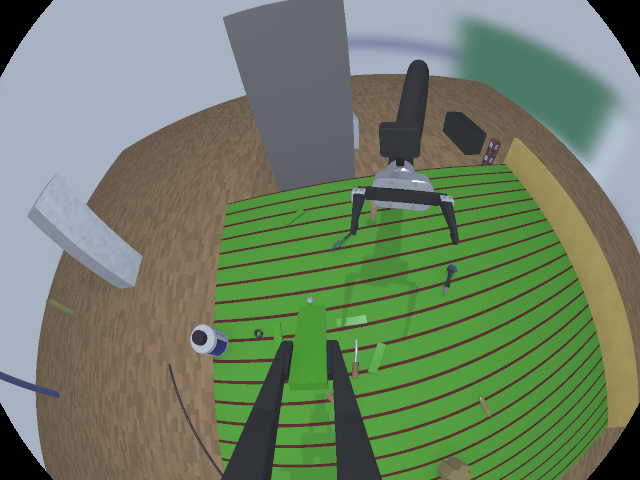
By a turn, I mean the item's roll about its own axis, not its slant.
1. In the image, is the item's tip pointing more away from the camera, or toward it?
Away
